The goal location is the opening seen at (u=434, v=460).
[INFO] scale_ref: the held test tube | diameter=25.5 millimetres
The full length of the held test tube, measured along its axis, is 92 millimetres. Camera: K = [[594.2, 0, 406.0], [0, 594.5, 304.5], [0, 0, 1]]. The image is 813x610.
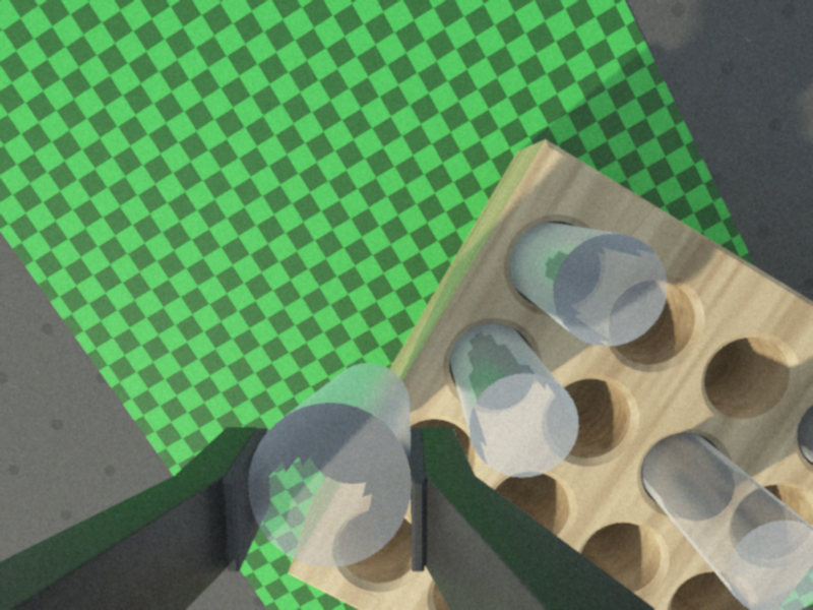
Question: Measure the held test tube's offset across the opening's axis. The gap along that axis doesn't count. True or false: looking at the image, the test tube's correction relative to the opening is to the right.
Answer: True
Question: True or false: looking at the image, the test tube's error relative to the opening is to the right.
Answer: False
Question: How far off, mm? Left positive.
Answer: 21.2 mm
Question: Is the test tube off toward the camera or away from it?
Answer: toward
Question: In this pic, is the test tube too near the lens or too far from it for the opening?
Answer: Too near
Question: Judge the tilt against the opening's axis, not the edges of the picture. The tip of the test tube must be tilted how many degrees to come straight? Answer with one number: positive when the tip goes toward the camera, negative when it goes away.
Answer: +12°
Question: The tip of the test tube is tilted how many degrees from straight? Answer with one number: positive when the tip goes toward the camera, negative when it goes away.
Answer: -12°
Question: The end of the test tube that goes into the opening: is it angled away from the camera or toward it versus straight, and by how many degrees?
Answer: Away from the camera, 12°
